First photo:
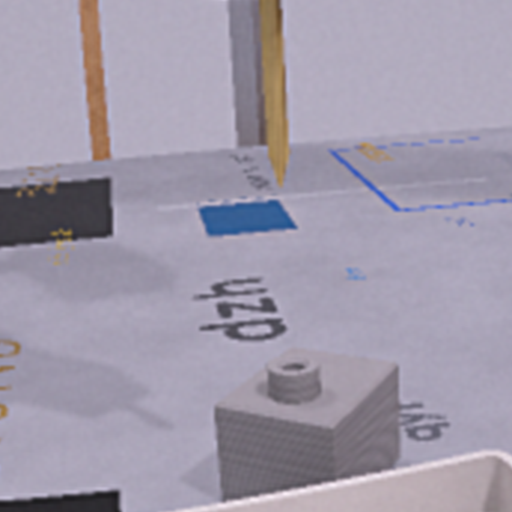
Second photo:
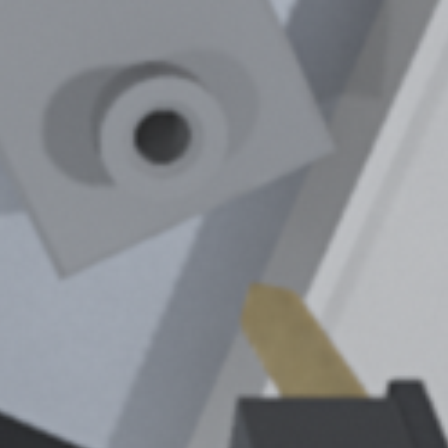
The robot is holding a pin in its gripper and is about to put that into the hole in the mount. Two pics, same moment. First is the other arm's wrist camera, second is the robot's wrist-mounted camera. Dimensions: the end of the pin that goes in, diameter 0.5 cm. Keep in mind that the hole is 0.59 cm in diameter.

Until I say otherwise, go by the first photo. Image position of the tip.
[280, 186]

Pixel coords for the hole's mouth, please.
[293, 364]

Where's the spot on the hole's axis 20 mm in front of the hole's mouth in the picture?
[289, 285]

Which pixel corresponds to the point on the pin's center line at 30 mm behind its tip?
[273, 55]

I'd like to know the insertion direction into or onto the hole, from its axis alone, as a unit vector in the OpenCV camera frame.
[0.05, 0.96, 0.28]

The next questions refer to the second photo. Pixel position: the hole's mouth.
[163, 139]

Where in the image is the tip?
[253, 286]

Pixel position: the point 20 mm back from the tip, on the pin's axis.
[313, 379]

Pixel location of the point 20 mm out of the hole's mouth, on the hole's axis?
[198, 192]

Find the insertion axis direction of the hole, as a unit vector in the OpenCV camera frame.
[0.00, -0.36, 0.93]

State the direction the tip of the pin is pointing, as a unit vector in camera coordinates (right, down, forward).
[0.00, -0.36, 0.93]

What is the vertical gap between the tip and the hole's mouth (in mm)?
44.2 mm

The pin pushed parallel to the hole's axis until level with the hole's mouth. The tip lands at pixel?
[164, 148]

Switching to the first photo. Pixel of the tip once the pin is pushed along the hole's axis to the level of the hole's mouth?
[290, 365]

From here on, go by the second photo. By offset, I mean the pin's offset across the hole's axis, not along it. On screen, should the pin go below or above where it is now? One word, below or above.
above

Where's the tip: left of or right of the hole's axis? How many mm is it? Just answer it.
Right, 0.1 mm
